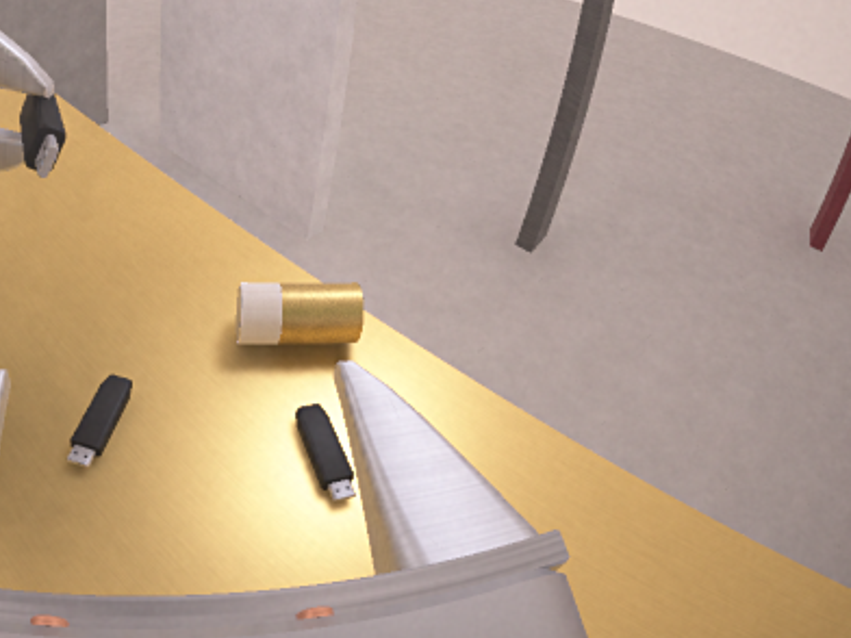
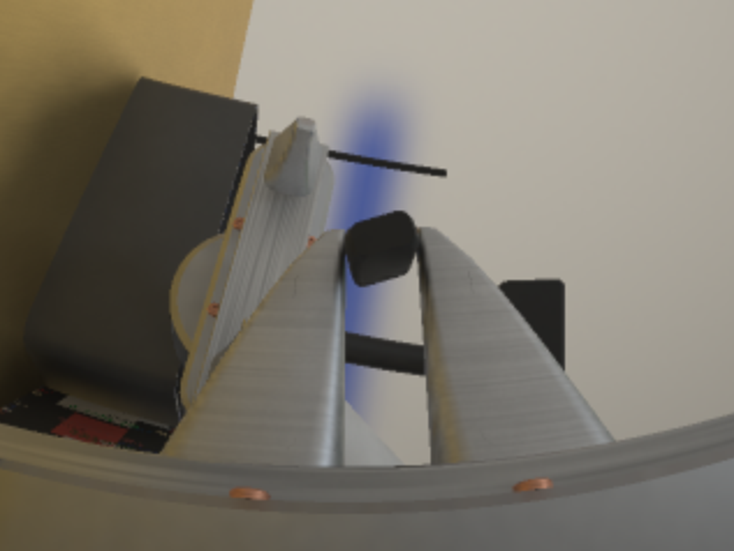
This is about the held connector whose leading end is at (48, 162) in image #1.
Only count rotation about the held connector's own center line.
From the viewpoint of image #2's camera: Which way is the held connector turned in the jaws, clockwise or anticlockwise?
anticlockwise

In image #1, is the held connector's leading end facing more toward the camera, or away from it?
toward
